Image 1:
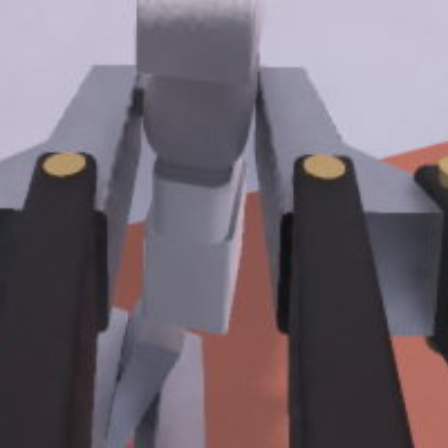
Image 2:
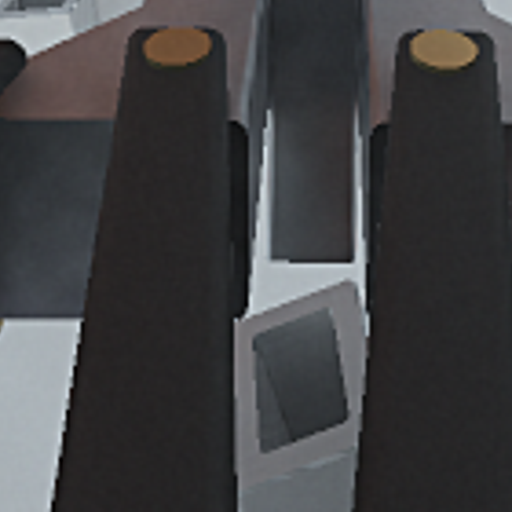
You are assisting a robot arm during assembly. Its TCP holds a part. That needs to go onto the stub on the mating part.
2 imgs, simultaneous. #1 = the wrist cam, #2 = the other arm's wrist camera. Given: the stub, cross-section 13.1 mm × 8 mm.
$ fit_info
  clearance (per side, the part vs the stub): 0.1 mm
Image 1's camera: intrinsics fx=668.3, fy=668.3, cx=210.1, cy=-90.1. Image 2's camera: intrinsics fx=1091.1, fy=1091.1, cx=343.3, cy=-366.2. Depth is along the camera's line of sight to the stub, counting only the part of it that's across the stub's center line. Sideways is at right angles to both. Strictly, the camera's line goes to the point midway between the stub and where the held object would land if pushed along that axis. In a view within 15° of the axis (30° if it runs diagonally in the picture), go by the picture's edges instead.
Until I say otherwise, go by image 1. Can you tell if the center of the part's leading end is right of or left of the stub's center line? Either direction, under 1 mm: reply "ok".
right
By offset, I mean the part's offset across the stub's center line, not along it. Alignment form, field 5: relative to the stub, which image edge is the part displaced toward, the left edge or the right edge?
Right edge
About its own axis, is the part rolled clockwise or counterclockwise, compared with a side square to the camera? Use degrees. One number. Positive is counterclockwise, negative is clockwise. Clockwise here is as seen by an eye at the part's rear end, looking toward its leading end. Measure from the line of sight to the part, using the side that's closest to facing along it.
-8.9
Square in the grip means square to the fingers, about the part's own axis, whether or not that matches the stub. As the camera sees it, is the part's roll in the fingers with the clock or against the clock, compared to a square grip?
with the clock
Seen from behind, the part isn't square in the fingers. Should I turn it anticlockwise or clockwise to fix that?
anticlockwise
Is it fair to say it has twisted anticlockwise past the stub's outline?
No
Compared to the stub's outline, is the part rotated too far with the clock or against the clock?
with
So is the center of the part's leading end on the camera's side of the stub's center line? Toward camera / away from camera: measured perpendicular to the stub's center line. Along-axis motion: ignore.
yes
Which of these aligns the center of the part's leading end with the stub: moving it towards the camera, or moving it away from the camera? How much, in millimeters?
away, 1.9 mm
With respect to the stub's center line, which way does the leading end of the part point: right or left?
right
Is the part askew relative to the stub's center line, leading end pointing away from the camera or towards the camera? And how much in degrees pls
towards, 2.6°
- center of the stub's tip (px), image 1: [167, 310]
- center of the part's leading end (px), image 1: [194, 281]
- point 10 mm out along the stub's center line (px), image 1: [184, 277]
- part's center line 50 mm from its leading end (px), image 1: [208, 15]
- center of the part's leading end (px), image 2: [298, 375]
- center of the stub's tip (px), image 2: [312, 220]
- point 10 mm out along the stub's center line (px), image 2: [310, 324]
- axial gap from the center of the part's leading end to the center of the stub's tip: 13.2 mm
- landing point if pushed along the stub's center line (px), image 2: [300, 234]
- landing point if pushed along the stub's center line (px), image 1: [170, 324]
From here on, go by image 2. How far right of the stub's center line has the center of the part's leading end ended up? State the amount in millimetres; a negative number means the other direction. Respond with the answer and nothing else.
-1.1
